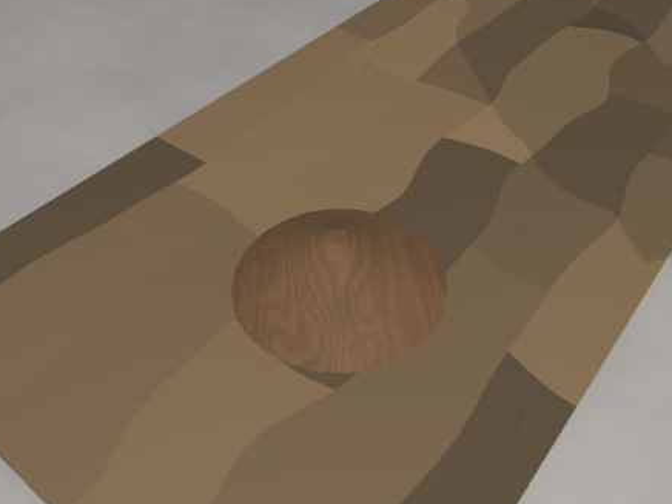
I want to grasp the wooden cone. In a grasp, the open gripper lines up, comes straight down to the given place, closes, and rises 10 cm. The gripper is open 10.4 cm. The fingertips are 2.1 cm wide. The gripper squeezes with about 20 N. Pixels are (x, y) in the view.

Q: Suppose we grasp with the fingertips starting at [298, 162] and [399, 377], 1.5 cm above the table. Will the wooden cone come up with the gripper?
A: No
